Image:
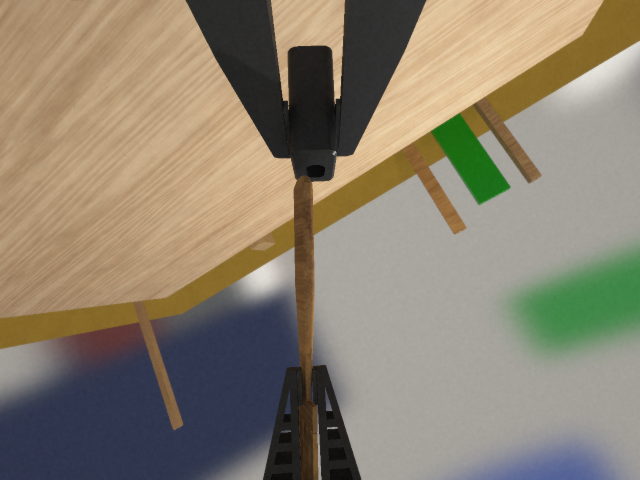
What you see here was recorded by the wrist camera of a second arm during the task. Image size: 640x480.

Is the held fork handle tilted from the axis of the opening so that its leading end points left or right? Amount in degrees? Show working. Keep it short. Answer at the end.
Leading end at (302, 178)
50 mm back along its center line: (304, 287)
If it were straight, that would be at (306, 288)
The difference has a component of 1.5 px left
At about 2.26 px/mm, that's 1.5 / 2.26 = 0.7 mm
Its rear end leans asin(0.7 / 50) = 1° that way, so its leading end points right
Answer: 1 deg right
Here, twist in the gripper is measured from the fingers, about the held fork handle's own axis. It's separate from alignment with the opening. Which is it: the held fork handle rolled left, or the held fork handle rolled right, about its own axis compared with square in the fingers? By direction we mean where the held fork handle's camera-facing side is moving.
right
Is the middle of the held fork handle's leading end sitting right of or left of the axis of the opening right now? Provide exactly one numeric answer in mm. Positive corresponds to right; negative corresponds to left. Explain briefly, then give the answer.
Leading end at (302, 178), opening at (315, 171)
Gap along the axis ≈ 2.8 mm
Pushed straight in, it lands at (302, 172)
Its miss has a component of 13.1 px left
Scale that way ≈ 2.17 px/mm
Offset = 13.1 / 2.17 = 6.0 mm
Answer: -6.0
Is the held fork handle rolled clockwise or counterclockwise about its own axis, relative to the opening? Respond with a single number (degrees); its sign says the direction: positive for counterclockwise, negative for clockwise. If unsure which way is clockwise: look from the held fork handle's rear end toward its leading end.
-23
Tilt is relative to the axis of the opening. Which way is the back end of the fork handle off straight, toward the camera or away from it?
Away from the camera, by 2°.
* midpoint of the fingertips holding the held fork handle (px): (306, 367)
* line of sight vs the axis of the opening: 70 deg
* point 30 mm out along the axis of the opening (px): (317, 236)
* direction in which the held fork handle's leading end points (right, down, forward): [-0.02, -1.00, 0.09]
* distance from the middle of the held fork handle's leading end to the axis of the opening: 6.0 mm
